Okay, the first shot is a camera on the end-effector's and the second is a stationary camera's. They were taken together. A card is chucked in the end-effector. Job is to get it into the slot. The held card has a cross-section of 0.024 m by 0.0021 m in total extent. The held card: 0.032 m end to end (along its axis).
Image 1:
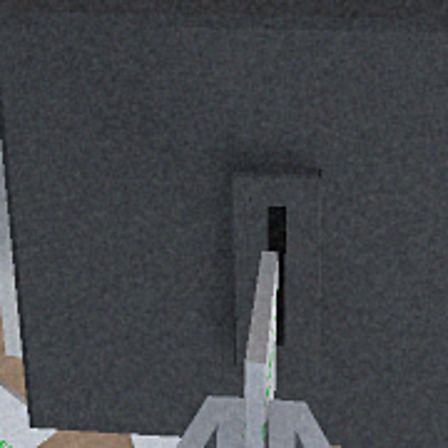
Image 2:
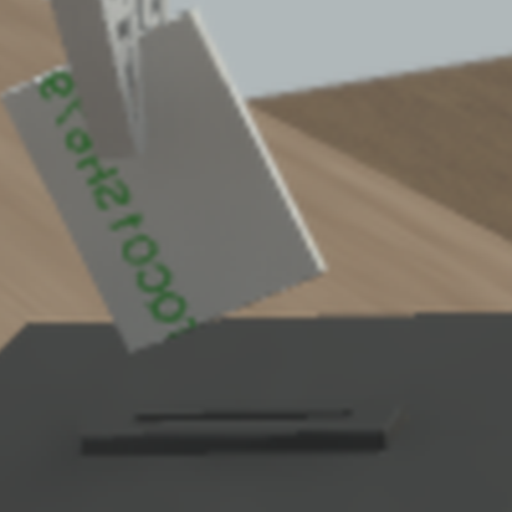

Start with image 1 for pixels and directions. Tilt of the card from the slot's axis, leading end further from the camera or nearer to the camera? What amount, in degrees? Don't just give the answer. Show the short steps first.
If it were straight, the card would be seen about 45° from end-on
It's seen about 24° from end-on
Its back end leans 45 - 24 = 21° nearer to the camera, so its leading end points further from the camera
So: further, 21 degrees

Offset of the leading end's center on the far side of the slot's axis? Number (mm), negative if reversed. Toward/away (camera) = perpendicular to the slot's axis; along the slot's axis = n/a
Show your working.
Image 1: leading end at [267, 343], slot at [276, 277]
Image 2: leading end at [228, 312], slot at [241, 416]
Let g be the gap along the axis, d the offset away from image 1's camera, and s the offset to the right in image 1
s ≈ -1.1 mm
In image 1 it looks 8.0 mm out along the axis: 0.66 g + 0.75 d = 8.0
In image 2 it looks 11.4 mm out along the axis: 0.96 g - 0.08 d + 0.27 s = 11.4
Solving: g = 12.2 mm, d = -0.1 mm
So: -0.1

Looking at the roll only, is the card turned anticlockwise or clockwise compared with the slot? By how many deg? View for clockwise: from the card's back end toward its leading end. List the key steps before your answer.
Across its leading end, its midline runs from [259, 342] to [275, 344]
Matched to the slot, that would run from [259, 342] to [275, 343]
So it's rolled about 1° clockwise
So: clockwise, 1 degree

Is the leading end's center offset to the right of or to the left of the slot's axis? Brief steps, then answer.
Leading end at [267, 343], slot at [276, 277]
Gap along the axis ≈ 12.2 mm
Pushed straight in, it lands at [268, 276]
Its miss has a component of 7.7 px to the left
Scale that way ≈ 6.96 px/mm
Offset = 7.7 / 6.96 = 1.1 mm
So: left

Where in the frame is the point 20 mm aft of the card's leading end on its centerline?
[259, 423]

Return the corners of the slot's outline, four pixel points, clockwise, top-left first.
[266, 205], [285, 206], [285, 345], [267, 344]

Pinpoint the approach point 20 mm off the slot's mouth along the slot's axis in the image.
[275, 393]

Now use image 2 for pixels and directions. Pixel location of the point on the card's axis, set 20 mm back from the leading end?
[146, 149]

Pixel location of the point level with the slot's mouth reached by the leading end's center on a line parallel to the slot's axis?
[238, 419]
